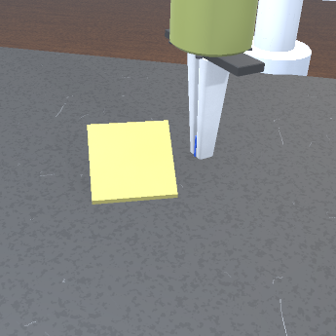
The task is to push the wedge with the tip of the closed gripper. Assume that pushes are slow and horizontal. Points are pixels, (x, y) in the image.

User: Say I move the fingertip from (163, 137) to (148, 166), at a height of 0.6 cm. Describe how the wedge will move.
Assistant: It slides, and turns clockwise by about 30° (seen from above).
